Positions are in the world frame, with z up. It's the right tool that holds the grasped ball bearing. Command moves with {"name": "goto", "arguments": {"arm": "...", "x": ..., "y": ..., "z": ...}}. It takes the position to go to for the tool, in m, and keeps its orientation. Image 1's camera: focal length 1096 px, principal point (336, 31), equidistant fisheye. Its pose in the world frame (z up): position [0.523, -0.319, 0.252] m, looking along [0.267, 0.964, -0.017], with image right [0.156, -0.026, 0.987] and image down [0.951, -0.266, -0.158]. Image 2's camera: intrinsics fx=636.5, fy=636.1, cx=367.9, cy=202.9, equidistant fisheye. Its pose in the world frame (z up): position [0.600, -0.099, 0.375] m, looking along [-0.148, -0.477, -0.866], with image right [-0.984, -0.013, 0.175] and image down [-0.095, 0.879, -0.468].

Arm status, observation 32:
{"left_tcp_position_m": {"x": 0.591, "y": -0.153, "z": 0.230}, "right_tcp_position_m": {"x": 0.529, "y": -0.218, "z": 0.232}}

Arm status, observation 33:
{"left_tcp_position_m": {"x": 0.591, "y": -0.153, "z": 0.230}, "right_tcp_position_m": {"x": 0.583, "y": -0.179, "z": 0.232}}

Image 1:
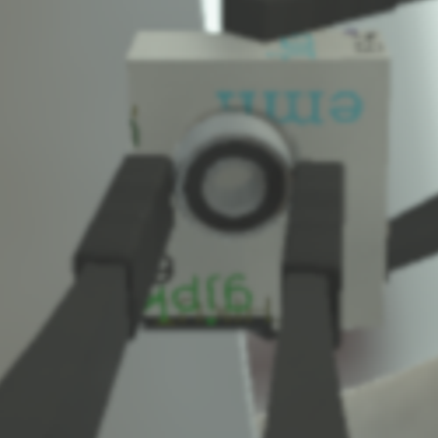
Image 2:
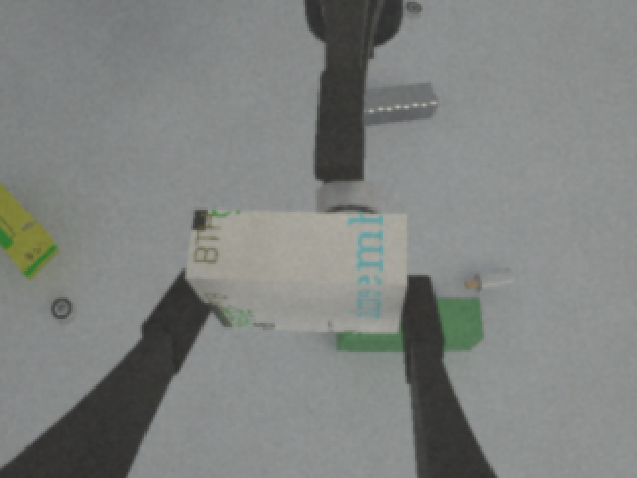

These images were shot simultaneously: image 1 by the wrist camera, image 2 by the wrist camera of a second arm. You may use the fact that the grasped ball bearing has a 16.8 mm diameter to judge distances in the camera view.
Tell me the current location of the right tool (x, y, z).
{"x": 0.583, "y": -0.179, "z": 0.232}

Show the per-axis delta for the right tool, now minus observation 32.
{"x": 0.054, "y": 0.039, "z": 0.000}

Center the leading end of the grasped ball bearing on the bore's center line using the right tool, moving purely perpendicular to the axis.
{"name": "goto", "arguments": {"arm": "right", "x": 0.587, "y": -0.179, "z": 0.232}}

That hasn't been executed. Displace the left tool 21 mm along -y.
{"name": "goto", "arguments": {"arm": "left", "x": 0.591, "y": -0.174, "z": 0.230}}
